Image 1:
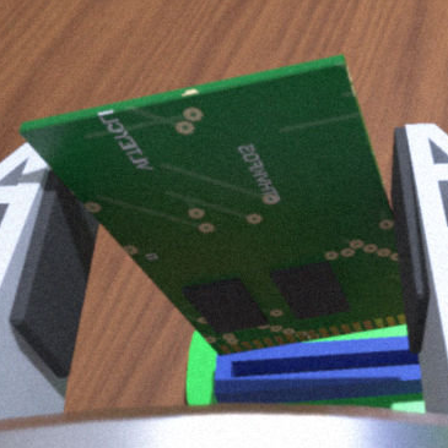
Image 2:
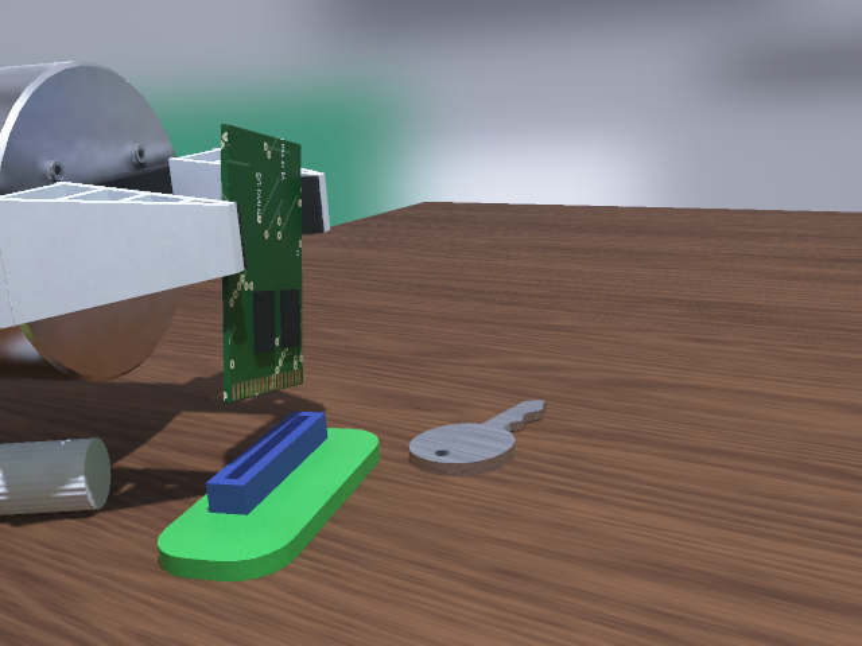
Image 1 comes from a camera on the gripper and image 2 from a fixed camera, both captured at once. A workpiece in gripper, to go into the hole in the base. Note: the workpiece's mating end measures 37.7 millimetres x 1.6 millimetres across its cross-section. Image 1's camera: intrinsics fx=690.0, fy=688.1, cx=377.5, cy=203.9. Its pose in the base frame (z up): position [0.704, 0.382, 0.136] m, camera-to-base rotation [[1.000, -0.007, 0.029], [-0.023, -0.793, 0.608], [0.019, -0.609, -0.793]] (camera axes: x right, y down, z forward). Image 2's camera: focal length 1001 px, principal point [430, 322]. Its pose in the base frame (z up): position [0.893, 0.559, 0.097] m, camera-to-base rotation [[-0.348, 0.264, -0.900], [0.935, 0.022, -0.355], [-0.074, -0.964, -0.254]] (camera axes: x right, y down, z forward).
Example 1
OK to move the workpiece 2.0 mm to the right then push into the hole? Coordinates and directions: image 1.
Not yet. Swing the workpiece's top 12 deg to the right, pivoting on its bottom. Then make that move, and slide it straight in.
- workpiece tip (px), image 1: [320, 335]
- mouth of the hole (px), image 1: [334, 362]
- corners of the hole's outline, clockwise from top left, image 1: [231, 361], [434, 347], [436, 363], [230, 377]
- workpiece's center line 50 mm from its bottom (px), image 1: [213, 154]
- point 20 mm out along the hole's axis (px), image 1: [330, 312]
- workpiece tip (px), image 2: [266, 392]
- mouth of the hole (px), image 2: [270, 445]
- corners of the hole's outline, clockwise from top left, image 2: [223, 478], [297, 415], [310, 416], [237, 479]
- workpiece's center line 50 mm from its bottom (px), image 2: [264, 180]
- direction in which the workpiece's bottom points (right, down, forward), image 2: [0.00, 1.00, 0.05]
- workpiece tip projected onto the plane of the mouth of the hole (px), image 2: [272, 441]
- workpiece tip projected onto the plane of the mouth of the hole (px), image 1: [323, 365]
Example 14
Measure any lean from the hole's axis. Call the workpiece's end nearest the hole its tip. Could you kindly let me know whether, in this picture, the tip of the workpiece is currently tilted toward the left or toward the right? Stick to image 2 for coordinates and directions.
The tip is tilted toward the left.
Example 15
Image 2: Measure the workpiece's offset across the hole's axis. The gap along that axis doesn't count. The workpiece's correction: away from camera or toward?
Toward the camera.
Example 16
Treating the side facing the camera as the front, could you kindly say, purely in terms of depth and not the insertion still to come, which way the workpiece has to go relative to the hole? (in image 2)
Toward the front
